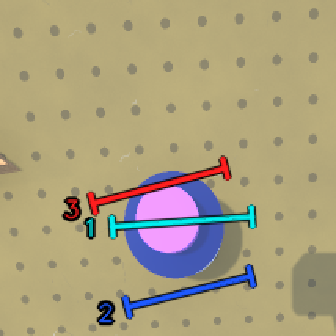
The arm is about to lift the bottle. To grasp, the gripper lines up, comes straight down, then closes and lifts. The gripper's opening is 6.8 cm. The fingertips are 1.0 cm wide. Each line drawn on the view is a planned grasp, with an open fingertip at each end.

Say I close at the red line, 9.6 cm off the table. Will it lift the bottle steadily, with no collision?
No
